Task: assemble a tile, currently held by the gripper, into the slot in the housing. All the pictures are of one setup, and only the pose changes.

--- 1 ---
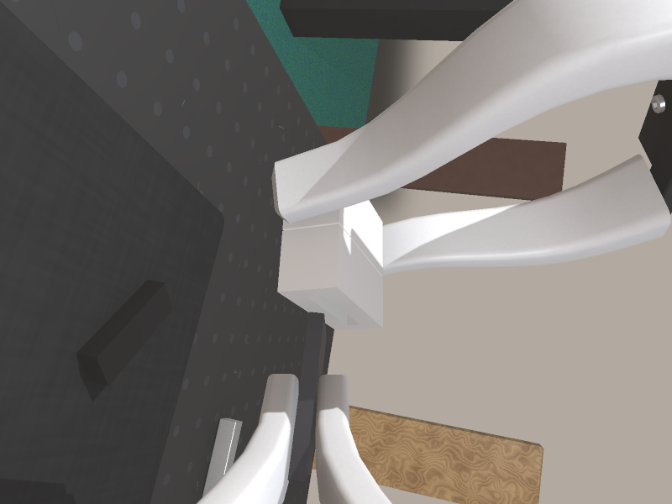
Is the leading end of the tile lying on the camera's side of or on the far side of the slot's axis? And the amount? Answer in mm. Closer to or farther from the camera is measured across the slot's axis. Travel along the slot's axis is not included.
Far side, 1.7 mm

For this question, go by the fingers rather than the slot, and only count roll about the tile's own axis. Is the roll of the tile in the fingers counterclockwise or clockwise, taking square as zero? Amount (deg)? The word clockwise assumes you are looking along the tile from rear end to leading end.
0 deg

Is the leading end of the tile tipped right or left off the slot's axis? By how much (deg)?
Right, 4 deg

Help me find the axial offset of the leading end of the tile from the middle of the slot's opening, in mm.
3.3 mm

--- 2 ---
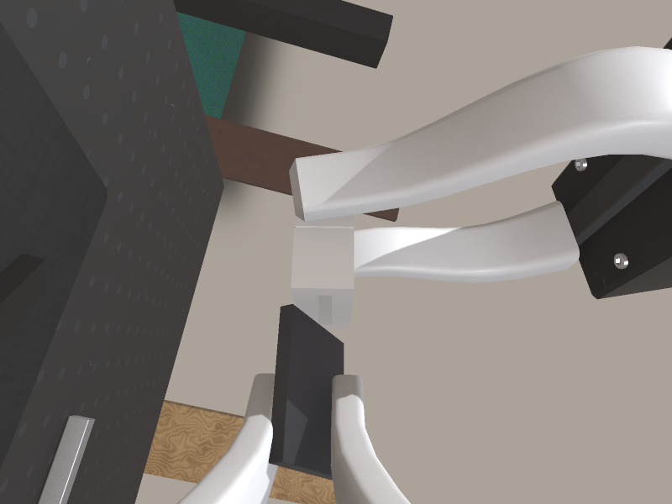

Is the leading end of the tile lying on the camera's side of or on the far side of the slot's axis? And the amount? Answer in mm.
Far side, 1.6 mm

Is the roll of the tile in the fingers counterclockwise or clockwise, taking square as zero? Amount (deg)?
Counterclockwise, 27 deg

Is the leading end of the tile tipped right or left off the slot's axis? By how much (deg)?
0 deg

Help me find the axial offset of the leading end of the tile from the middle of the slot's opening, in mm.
3.6 mm

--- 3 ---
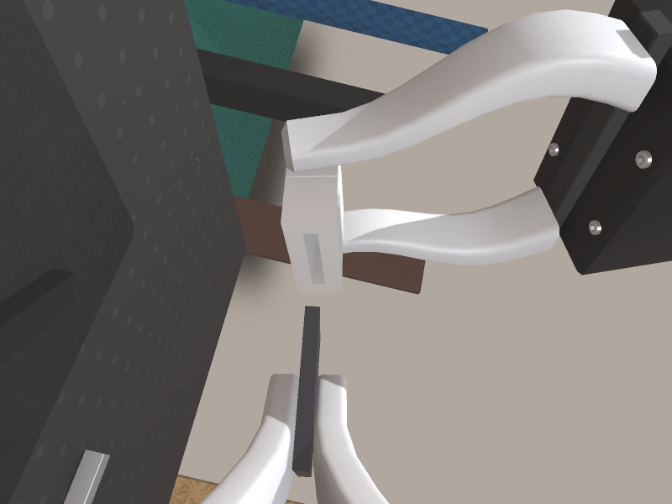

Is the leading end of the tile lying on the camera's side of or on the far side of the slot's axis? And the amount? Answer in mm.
Camera's side, 4.5 mm

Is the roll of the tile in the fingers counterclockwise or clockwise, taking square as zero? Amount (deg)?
Clockwise, 1 deg

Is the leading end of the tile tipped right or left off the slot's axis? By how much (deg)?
Right, 1 deg

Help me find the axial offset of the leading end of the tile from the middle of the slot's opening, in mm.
22.5 mm
